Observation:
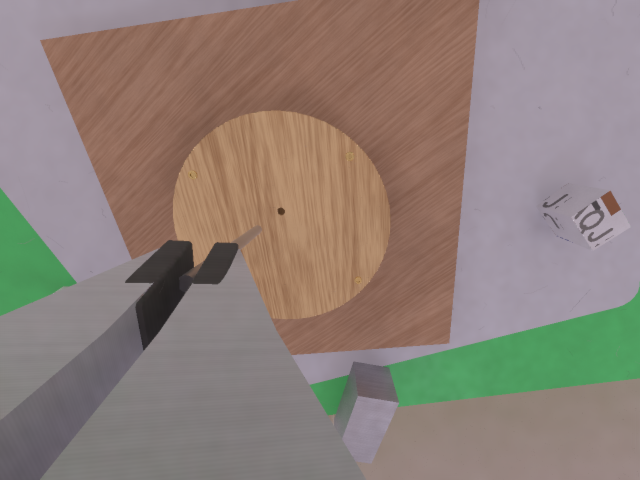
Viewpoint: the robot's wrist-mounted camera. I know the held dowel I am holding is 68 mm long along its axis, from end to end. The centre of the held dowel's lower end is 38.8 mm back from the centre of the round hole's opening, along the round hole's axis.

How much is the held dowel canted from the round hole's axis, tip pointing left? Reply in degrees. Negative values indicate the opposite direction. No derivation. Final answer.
1

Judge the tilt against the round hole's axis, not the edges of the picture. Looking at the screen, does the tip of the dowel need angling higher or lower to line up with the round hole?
Higher

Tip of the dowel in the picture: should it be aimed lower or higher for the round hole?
higher

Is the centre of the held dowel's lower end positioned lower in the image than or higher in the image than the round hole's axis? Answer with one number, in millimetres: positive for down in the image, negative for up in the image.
-1.1

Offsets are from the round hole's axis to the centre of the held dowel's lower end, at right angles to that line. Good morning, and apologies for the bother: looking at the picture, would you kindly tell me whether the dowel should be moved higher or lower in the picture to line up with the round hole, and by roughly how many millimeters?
Lower, by 1.1 mm

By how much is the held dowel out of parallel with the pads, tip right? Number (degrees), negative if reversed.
9

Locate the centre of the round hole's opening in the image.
(281, 211)

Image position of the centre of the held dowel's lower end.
(257, 229)

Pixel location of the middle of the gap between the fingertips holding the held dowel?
(205, 267)

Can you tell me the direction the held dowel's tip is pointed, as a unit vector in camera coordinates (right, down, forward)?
[0.00, -0.22, 0.97]

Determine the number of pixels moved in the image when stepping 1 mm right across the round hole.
1.6

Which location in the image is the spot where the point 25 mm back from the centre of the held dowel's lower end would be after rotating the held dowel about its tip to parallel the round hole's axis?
(242, 249)

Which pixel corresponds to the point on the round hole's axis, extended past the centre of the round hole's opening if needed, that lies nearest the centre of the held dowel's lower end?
(268, 231)

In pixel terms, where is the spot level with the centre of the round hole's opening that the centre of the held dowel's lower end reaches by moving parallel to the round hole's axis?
(272, 209)
